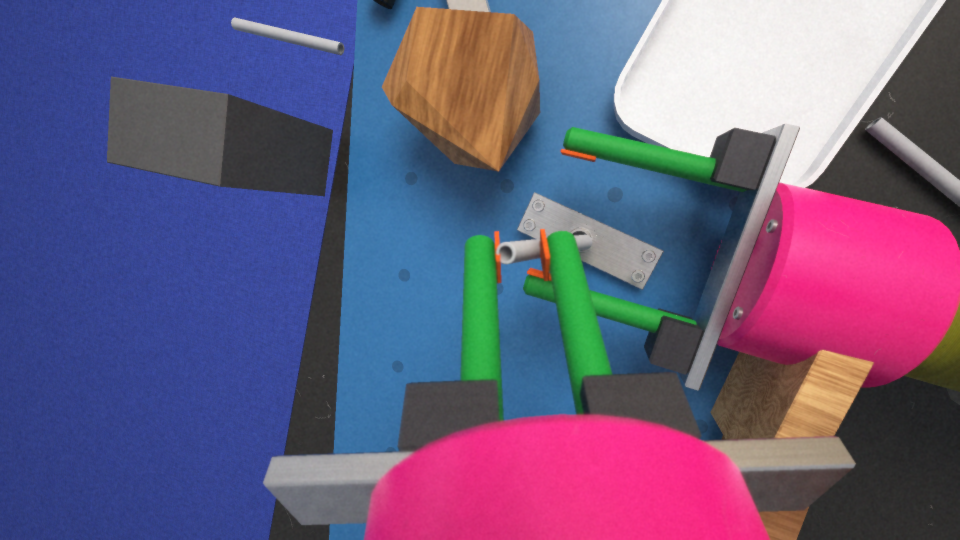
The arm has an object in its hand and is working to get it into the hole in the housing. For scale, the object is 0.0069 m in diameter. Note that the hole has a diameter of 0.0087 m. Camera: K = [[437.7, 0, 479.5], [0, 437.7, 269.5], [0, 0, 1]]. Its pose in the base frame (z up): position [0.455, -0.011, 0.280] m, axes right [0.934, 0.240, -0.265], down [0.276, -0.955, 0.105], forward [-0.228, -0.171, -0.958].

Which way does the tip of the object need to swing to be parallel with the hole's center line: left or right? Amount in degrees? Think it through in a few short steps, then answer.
Tip at [585, 242]
50 mm back along its center line: [541, 248]
If it were straight, that would be at [579, 248]
The difference has a component of 39.2 px left
At about 2.84 px/mm, that's 39.2 / 2.84 = 13.8 mm
Its tail end leans asin(13.8 / 50) = 16° that way, so its tip points right
Answer: left, 16 degrees
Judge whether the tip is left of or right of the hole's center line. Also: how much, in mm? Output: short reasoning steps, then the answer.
Tip at [585, 242], hole at [579, 240]
Gap along the axis ≈ 5.0 mm
Pushed straight in, it lands at [585, 241]
Its miss has a component of 6.3 px right
Scale that way ≈ 2.18 px/mm
Offset = 6.3 / 2.18 = 2.9 mm
Answer: right, 2.9 mm
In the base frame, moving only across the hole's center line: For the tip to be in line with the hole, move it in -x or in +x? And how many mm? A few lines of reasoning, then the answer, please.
Move right ≈ -2.9 mm, along [0.97, 0.25, 0.00]
Move down in the image ≈ -0.7 mm, along [0.25, -0.97, 0.00]
x: -2.9 × 0.97 + -0.7 × 0.25 = -3.0 mm
Answer: -x, 3.0 mm
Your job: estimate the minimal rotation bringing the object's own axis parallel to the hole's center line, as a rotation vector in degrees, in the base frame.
[-4, 15, 0]
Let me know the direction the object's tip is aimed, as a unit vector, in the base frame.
[0.27, 0.07, -0.96]
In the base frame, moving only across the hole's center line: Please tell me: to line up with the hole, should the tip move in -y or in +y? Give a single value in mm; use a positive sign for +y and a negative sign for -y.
0.0
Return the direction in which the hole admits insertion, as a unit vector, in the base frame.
[0.00, 0.00, -1.00]
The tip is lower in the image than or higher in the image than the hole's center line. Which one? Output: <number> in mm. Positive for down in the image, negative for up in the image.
0.7
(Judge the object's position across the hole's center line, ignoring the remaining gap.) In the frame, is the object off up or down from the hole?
down
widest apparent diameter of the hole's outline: 19 px
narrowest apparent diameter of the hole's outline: 18 px
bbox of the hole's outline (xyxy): [569, 230, 588, 249]
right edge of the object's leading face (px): [592, 242]
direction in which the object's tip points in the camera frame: [0.52, -0.10, 0.85]
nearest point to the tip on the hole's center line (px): [578, 240]
